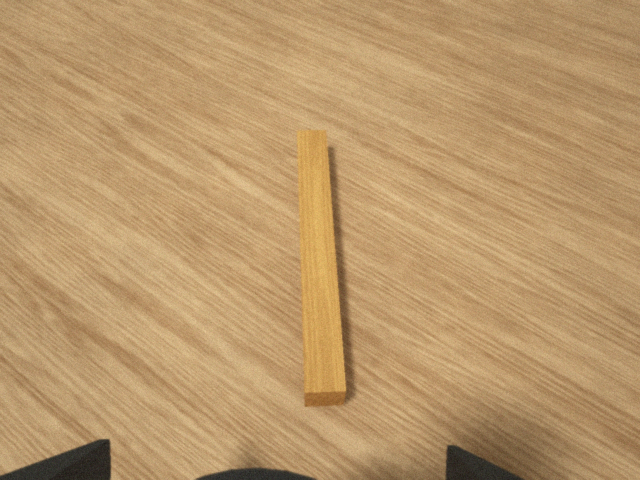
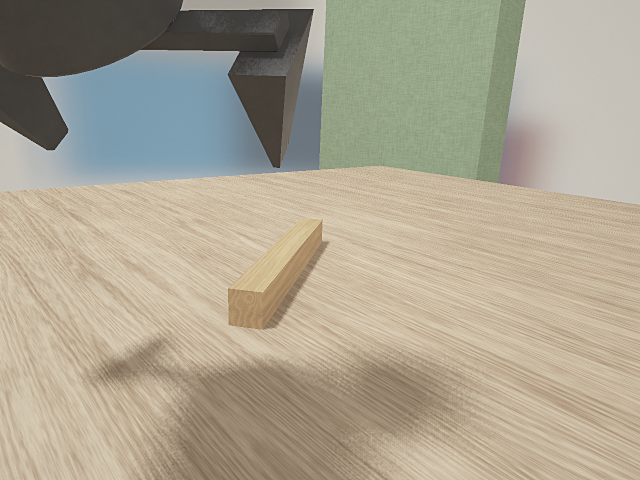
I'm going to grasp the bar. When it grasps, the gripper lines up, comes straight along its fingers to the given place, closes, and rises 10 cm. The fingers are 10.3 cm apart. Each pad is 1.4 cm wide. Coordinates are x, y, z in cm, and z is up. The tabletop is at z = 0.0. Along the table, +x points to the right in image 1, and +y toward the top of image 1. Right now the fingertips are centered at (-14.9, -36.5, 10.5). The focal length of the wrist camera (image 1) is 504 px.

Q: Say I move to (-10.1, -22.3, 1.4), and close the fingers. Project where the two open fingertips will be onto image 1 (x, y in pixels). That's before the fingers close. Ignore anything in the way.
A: (290, 246) and (456, 249)

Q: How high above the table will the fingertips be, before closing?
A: 1.4 cm

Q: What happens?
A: It's held firmly, and lifts cleanly.
